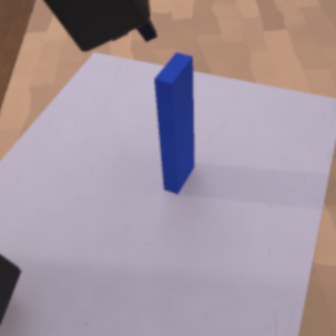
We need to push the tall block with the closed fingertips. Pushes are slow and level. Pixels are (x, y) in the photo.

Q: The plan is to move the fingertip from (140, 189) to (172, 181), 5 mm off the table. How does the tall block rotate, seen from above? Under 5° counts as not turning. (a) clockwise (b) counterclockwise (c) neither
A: b
